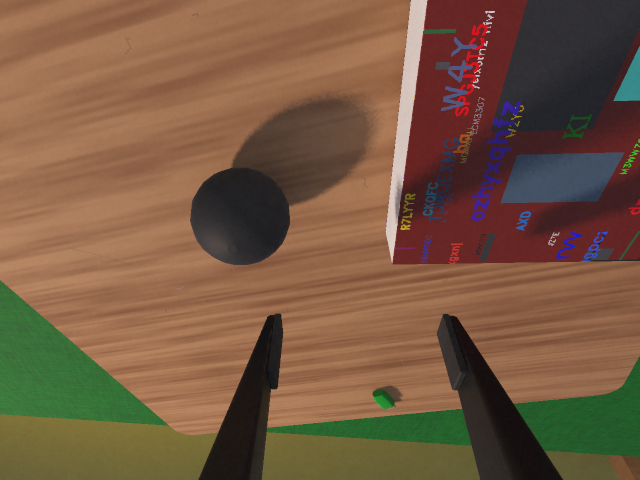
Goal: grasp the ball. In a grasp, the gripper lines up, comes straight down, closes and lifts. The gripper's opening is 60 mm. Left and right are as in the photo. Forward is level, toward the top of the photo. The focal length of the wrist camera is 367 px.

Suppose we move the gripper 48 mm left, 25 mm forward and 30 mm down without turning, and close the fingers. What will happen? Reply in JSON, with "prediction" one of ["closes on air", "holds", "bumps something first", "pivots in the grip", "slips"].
{"prediction": "holds"}
